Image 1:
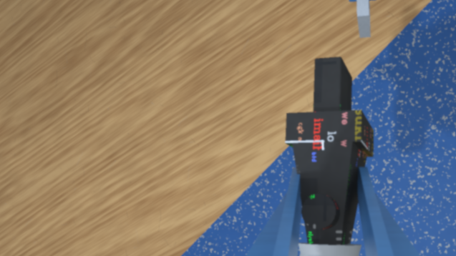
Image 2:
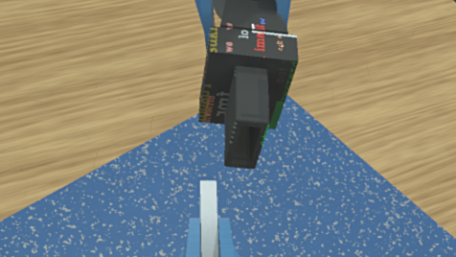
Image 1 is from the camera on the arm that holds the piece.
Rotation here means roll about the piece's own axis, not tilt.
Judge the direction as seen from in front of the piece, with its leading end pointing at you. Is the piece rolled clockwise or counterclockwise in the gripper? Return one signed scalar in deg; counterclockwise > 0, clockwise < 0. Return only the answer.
-13
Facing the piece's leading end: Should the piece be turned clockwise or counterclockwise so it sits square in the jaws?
counterclockwise
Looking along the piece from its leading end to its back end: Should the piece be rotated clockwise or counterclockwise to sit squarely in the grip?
counterclockwise
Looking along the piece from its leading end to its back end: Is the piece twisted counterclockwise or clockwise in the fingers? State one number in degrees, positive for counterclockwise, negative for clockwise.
-13
